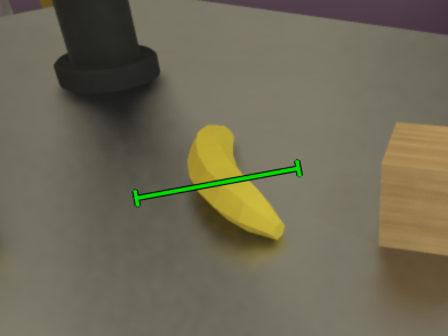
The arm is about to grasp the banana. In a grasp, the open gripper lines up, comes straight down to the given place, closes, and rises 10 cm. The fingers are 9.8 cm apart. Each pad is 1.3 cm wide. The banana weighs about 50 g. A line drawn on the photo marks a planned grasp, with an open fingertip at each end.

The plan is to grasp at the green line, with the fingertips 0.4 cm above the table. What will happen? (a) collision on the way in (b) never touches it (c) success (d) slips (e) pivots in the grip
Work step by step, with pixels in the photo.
Open fingertips: (136, 198) and (298, 168)
Way in: clear.
The fingers overlap it by 2.1 cm from their tips.
Width at the pads: 2.8 cm
Once gripped, the pads press on it head-on.
Weight: about 50 g
Center of mass: (221, 170), 0.5 cm horizontally from the middle of where it's gripped
The pads can hold that.
Answer: c
